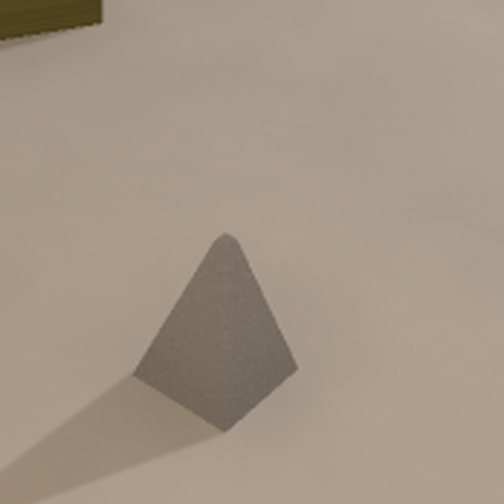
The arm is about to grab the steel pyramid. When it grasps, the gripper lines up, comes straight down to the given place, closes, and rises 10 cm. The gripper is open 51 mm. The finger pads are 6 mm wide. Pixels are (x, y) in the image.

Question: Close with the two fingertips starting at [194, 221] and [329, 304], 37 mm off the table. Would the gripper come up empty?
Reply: Yes
